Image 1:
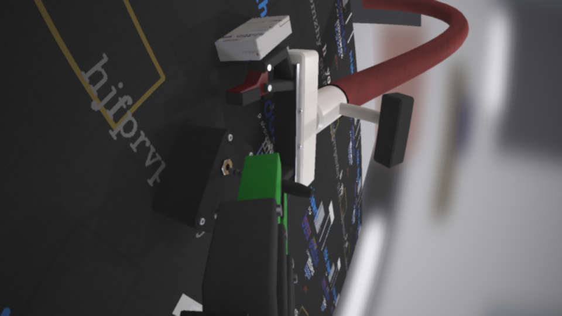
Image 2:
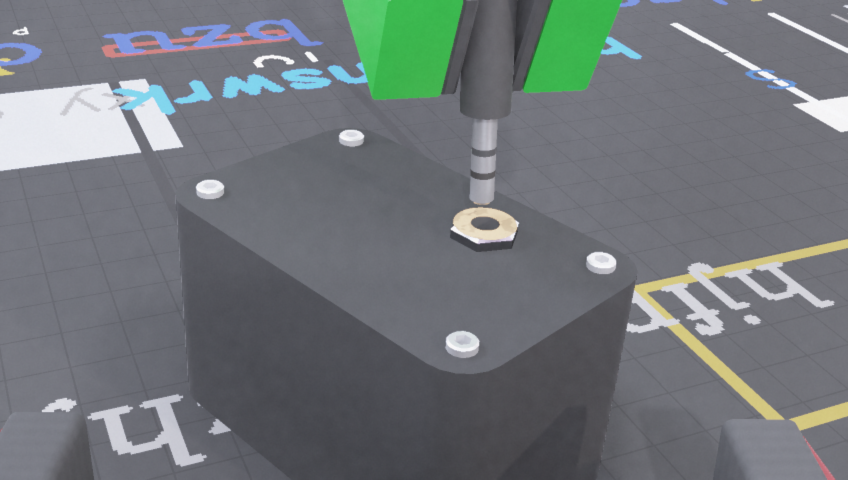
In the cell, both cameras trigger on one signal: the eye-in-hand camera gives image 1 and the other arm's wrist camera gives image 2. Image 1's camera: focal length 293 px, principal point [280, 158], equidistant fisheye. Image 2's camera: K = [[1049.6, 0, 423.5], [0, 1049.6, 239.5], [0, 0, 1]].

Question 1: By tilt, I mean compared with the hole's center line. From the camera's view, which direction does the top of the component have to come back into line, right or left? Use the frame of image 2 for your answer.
Right

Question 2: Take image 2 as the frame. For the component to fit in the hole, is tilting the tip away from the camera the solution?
Yes

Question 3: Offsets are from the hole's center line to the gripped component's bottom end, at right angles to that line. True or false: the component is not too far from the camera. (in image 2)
False

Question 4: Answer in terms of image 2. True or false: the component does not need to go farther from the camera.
True
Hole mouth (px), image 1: [227, 167]
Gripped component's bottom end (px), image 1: [229, 170]
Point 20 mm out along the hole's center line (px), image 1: [256, 172]
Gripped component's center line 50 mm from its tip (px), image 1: [308, 192]
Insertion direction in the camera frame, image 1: [-0.90, -0.15, 0.41]
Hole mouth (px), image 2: [485, 223]
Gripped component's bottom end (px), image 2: [481, 201]
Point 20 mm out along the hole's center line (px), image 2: [498, 94]
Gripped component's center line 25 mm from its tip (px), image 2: [488, 32]
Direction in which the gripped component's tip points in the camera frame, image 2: [-0.01, 0.88, 0.47]
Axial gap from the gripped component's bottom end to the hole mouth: 2.5 mm
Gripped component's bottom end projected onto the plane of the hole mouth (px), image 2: [480, 216]
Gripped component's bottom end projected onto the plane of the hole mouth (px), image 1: [225, 169]

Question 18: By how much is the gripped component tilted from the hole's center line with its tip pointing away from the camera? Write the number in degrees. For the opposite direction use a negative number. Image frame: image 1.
1
